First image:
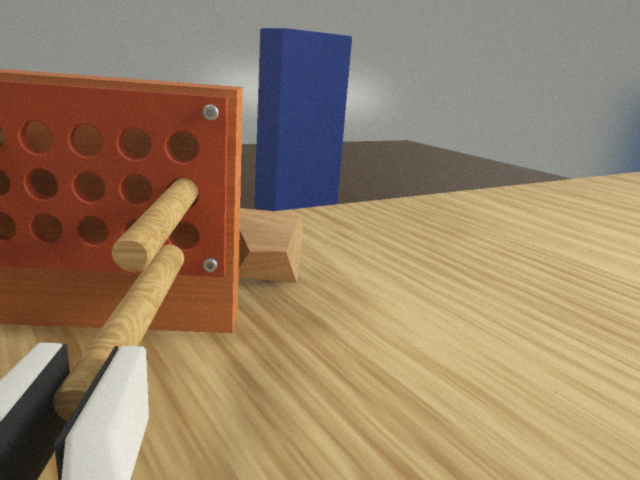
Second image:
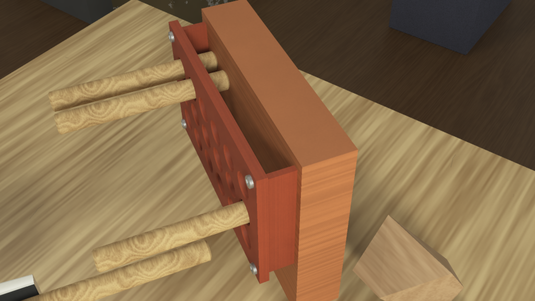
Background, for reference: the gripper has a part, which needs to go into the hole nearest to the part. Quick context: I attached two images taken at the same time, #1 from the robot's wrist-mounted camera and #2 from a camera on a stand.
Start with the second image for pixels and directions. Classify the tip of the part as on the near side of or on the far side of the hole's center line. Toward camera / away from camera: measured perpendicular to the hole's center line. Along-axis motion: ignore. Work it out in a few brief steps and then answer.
The second image: tip at (208,249), hole at (245,236)
The first image: tip at (170,257), hole at (183,236)
Let g be the gap along the axis, d the offset away from the second image's camera, and s the offset downward in the second image
s ≈ 0.2 mm
In the second image it looks 18.0 mm out along the axis: 0.98 g + 0.19 d = 18.0
In the first image it looks 8.9 mm out along the axis: 0.38 g + 0.92 d + 0.09 s = 8.9
Solving: g = 17.9 mm, d = 2.2 mm
Answer: Far side
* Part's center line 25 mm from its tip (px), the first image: (152,285)
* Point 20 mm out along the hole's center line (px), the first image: (172,254)
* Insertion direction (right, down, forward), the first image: [-0.05, -0.33, 0.94]
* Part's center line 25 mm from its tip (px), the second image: (155,267)
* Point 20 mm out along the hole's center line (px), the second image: (204,250)
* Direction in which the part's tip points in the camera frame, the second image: [0.92, -0.28, 0.27]
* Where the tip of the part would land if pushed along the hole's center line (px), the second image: (244,236)
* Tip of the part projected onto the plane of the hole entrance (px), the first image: (180,240)
